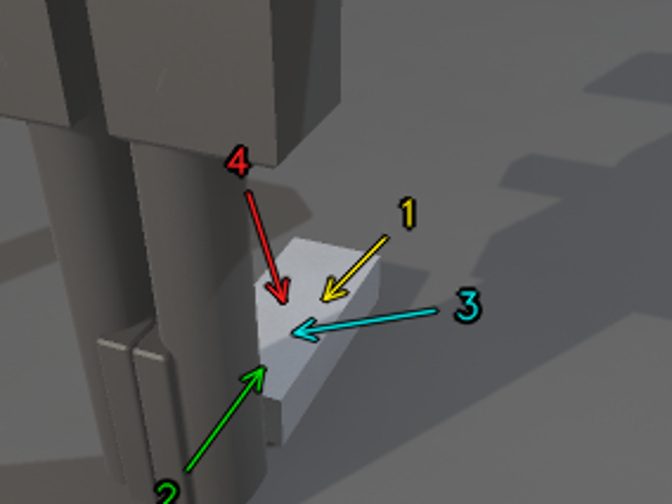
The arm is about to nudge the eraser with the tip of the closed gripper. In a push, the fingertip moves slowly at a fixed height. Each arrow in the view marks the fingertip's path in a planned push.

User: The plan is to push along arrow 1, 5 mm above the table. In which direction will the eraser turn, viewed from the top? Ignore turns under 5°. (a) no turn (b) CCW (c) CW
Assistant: a
